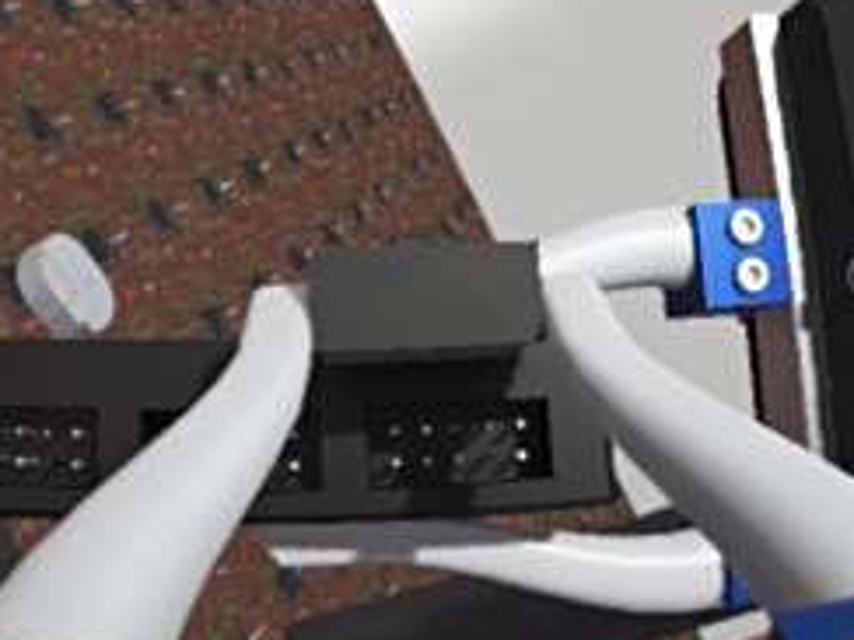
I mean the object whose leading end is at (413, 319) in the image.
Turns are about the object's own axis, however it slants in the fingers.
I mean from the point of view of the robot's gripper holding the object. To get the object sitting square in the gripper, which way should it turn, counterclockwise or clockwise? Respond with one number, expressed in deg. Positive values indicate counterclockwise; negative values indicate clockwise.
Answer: 0
